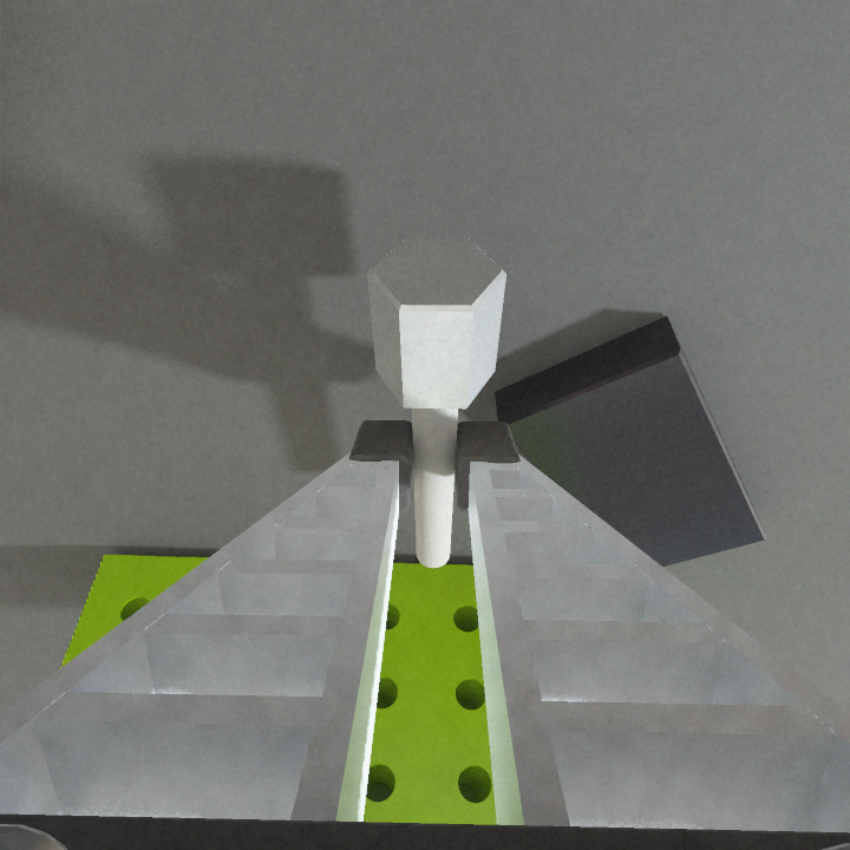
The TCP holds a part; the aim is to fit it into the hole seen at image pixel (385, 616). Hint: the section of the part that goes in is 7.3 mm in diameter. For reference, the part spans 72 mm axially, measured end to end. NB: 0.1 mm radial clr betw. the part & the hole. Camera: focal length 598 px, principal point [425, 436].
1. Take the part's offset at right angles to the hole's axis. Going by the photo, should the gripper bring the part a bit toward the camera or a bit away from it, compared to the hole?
A bit away from the camera, 2 mm.

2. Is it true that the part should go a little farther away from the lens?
Yes

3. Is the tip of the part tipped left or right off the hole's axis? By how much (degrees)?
3.6° right

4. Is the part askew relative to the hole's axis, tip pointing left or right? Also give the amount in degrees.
3.6° right

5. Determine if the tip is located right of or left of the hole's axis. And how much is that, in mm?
10 mm right
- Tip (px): [433, 552]
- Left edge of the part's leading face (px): [416, 551]
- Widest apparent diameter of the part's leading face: 34 px
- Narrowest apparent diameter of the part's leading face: 30 px
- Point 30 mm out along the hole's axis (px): [386, 562]
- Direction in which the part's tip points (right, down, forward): [0.00, 0.64, 0.77]
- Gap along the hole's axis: 39 mm
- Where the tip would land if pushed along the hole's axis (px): [423, 625]
